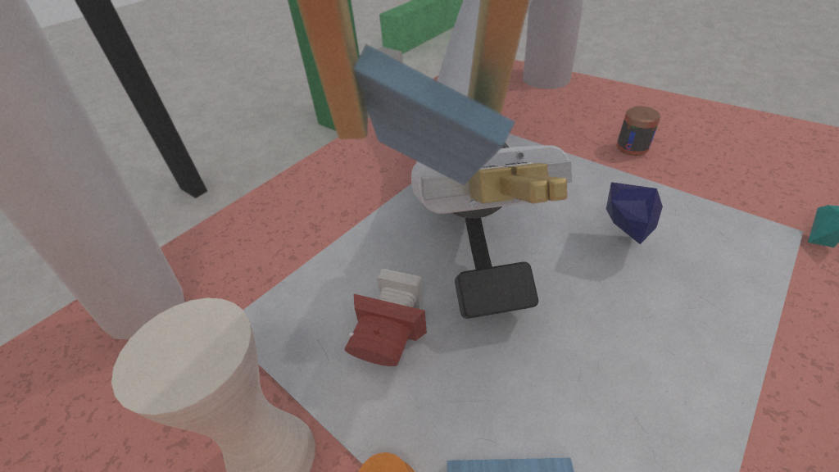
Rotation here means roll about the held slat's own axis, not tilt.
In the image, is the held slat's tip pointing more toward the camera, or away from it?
Away

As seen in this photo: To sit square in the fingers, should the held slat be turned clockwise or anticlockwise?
Anticlockwise

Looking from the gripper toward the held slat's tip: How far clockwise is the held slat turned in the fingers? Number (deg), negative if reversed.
28
